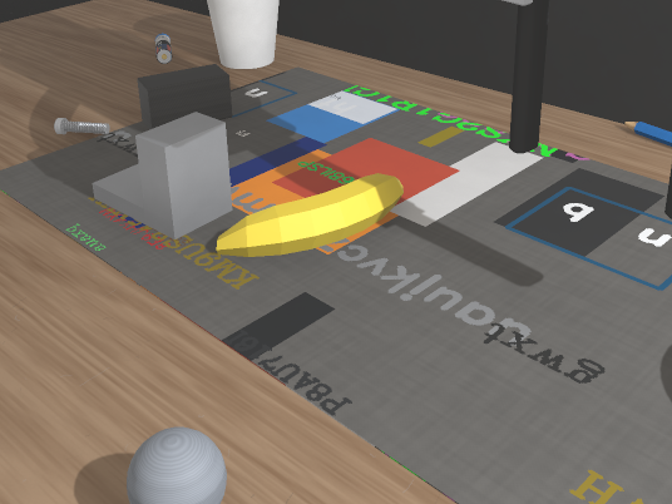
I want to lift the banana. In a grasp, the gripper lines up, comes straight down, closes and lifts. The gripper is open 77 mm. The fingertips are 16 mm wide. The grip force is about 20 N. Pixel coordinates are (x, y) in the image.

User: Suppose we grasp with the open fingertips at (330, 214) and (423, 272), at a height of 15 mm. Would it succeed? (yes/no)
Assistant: no
